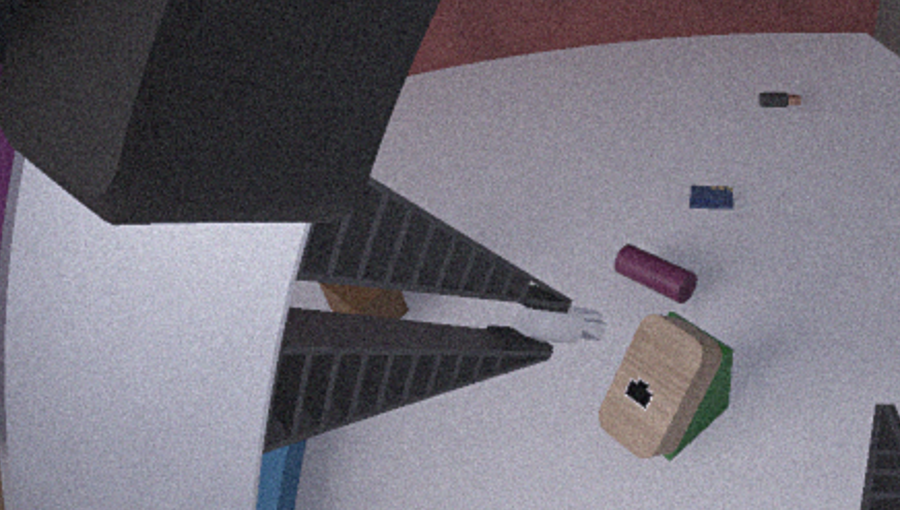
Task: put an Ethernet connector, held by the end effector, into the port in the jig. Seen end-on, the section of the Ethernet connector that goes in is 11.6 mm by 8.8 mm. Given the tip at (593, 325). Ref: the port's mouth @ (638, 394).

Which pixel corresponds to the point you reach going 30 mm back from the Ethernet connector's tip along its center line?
(537, 319)
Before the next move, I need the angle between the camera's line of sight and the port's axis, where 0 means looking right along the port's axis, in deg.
35 degrees
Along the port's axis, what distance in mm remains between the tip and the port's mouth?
35 mm
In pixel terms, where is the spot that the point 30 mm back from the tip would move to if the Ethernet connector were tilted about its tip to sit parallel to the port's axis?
(537, 319)
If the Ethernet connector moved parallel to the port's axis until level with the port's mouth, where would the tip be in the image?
(645, 331)
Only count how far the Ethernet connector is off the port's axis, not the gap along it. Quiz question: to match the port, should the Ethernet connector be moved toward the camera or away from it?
Away from it
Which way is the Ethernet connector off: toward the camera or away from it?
Toward the camera, 2 mm.
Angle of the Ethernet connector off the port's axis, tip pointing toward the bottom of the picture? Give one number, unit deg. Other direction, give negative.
0
